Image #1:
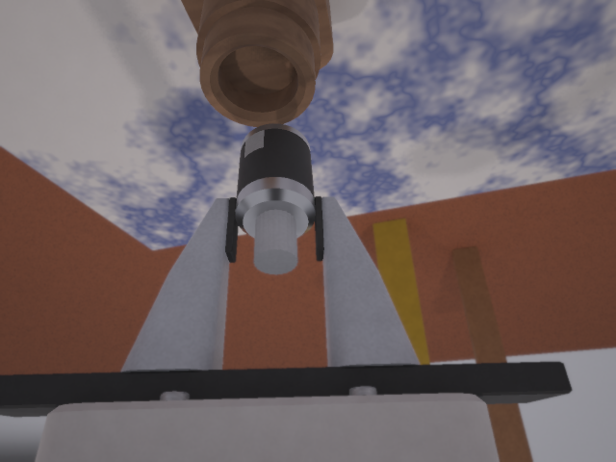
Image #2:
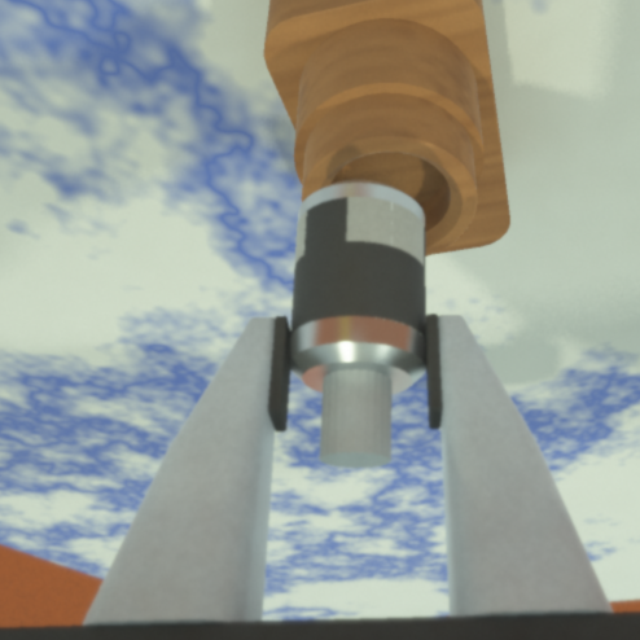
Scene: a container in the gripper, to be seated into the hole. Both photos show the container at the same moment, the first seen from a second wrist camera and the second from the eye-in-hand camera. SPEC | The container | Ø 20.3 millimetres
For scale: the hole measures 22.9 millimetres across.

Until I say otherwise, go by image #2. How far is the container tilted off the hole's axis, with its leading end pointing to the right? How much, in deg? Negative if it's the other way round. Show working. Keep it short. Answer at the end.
Leading end at (362, 209)
30 mm back along its center line: (357, 385)
If it were straight, that would be at (360, 369)
The difference has a component of 3.6 px to the left
At about 6.95 px/mm, that's 3.6 / 6.95 = 0.5 mm
Its rear end leans asin(0.5 / 30) = 1° that way, so its leading end points to the right
So: 1
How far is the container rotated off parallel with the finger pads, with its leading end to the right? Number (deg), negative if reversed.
1
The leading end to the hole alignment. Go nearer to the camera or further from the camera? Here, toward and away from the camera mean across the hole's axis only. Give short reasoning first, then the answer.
Image #2: leading end at (362, 209), hole at (390, 207)
Image #1: leading end at (275, 148), hole at (258, 87)
Let g be the gap along the axis, d the offset away from image #2's camera, and s the offset to the right in image #2
s ≈ -4.8 mm
In image #2 it looks 0.3 mm out along the axis: 0.73 g + 0.69 d + 0.02 s = 0.3
In image #1 it looks 16.6 mm out along the axis: 0.65 g - 0.75 d + 0.08 s = 16.6
Solving: g = 12.1 mm, d = -12.2 mm
So: further
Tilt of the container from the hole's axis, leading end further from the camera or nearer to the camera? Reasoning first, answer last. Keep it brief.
Leading end at (362, 209)
30 mm back along its center line: (357, 385)
If it were straight, that would be at (360, 369)
The difference has a component of 18.5 px further from the camera
At about 3.45 px/mm, that's 18.5 / 3.45 = 5.4 mm
Its rear end leans asin(5.4 / 30) = 10° that way, so its leading end points nearer to the camera
So: nearer
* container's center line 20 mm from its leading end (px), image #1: (275, 196)
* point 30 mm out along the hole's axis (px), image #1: (254, 171)
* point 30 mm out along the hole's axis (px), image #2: (391, 344)
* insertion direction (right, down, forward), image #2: [-0.03, -0.87, 0.49]
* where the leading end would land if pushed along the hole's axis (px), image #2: (362, 156)
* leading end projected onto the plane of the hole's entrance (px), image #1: (276, 118)
